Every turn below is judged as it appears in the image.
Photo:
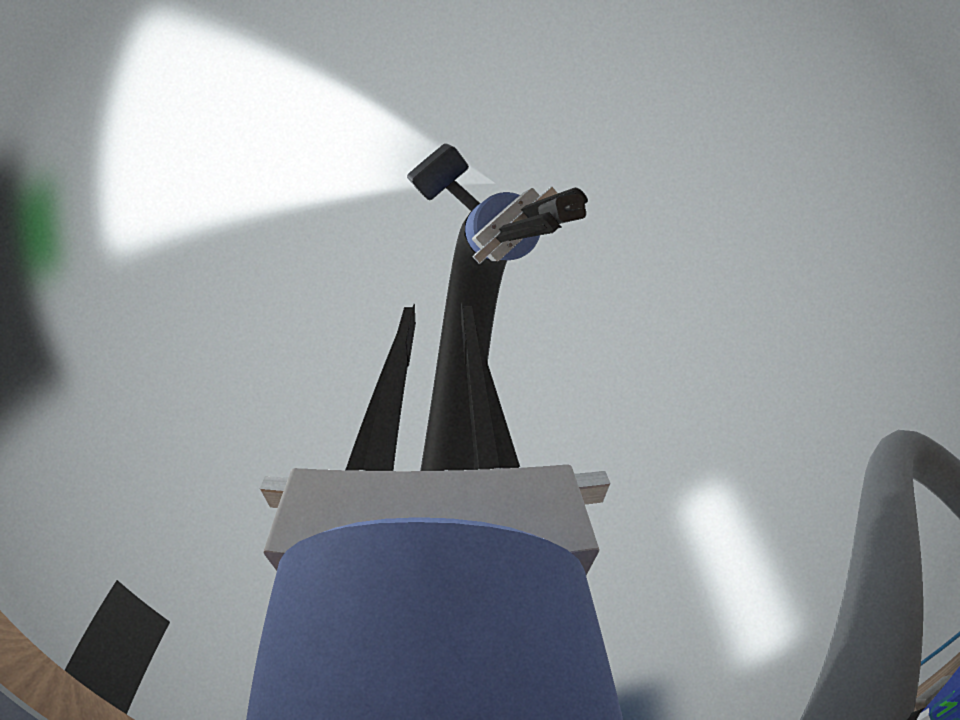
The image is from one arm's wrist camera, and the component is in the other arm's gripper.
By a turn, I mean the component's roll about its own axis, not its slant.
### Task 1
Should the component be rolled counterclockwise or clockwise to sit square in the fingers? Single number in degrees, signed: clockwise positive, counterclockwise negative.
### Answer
-29
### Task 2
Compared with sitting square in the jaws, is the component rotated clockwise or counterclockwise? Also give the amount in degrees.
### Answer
Clockwise, 29°
